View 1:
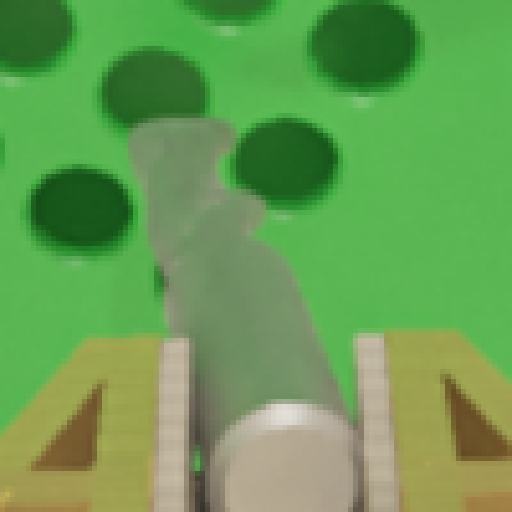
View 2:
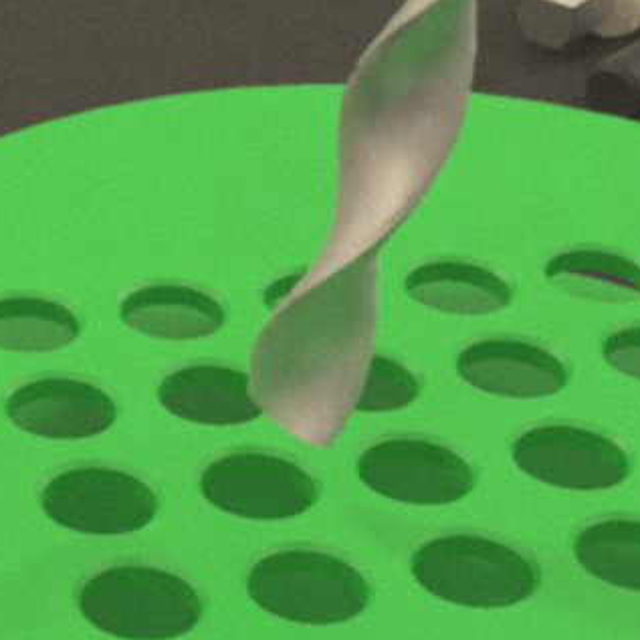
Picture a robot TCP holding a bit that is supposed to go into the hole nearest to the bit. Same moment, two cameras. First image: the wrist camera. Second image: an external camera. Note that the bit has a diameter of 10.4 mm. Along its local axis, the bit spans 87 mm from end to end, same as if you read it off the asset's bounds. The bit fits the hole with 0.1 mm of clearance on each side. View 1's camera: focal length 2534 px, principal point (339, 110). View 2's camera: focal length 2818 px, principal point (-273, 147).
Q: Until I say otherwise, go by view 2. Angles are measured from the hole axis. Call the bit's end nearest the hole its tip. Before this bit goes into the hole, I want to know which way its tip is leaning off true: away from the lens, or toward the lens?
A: Toward the lens

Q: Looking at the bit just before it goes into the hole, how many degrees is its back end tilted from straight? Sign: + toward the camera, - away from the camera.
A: -6°

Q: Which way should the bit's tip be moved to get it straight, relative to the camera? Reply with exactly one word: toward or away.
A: away

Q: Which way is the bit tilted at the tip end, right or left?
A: Left

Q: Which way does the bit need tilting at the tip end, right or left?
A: Right

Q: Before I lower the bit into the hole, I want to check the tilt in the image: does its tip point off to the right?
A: No

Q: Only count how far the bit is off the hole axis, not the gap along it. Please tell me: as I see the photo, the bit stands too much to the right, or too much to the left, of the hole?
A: Too much to the right

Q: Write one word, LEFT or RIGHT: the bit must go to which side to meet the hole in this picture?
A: LEFT

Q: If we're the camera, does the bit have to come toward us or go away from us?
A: away from us

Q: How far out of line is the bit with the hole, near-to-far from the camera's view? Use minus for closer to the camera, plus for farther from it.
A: -1.8 mm

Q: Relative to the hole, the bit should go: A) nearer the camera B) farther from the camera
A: B
